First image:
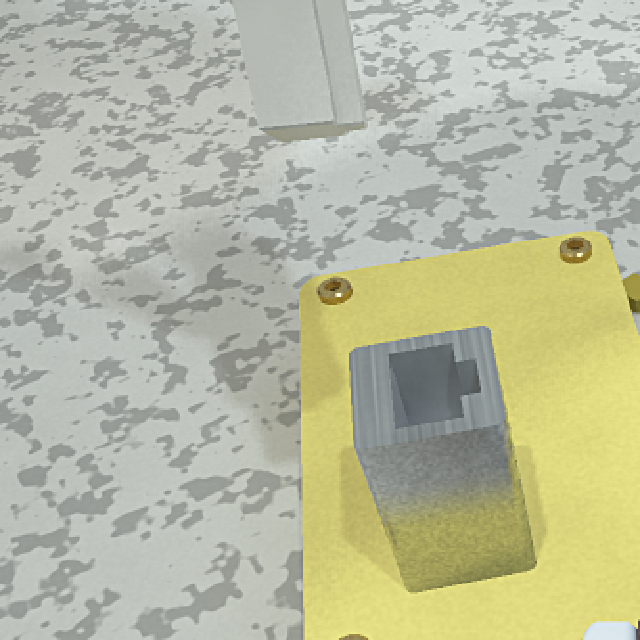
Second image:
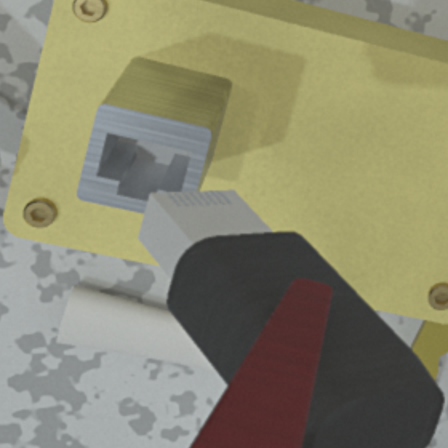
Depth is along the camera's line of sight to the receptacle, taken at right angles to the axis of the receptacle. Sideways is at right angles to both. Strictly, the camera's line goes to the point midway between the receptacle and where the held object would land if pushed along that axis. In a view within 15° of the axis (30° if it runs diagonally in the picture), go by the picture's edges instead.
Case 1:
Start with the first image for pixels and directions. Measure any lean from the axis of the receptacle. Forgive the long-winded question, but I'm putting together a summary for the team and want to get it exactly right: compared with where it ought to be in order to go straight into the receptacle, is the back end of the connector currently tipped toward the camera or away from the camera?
Away
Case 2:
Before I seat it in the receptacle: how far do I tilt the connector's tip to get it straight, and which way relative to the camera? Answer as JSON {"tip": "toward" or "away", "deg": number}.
{"tip": "away", "deg": 33}
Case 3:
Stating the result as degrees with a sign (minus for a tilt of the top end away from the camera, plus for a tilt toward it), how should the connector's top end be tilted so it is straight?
+33°
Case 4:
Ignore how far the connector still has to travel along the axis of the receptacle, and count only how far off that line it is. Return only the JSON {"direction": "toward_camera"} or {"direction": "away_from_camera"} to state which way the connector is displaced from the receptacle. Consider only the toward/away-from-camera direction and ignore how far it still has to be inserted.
{"direction": "away_from_camera"}
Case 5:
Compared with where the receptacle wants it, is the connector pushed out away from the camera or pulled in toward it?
Pushed out
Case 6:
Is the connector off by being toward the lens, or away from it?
Away from the lens, 9.3 mm.
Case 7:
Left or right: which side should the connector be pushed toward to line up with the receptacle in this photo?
right
